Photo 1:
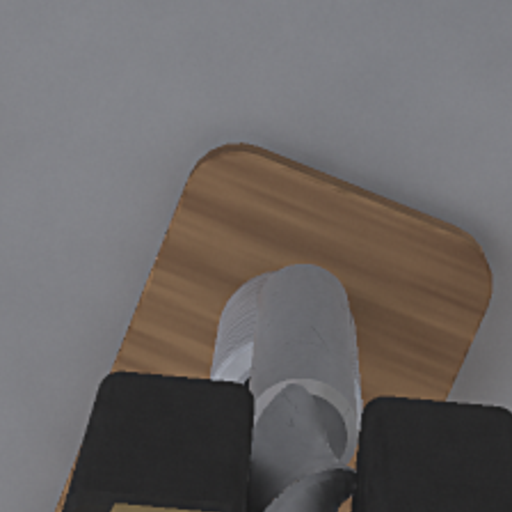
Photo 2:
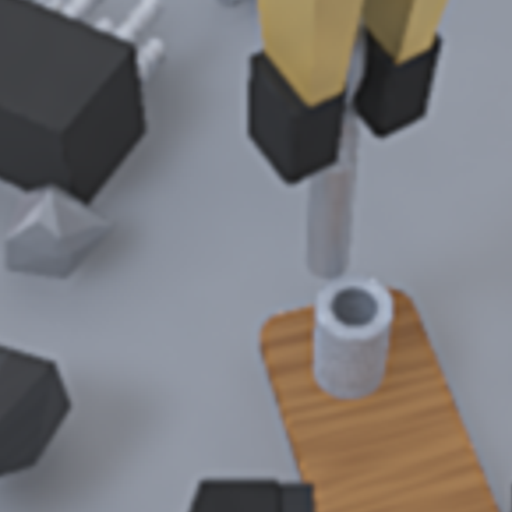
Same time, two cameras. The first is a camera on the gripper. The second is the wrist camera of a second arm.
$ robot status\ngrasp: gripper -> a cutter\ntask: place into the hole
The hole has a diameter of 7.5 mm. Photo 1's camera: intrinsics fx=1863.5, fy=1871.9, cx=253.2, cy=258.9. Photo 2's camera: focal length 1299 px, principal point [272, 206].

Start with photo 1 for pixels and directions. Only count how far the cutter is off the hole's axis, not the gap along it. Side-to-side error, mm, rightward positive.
1.2 mm
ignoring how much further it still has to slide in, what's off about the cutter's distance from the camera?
it's too close
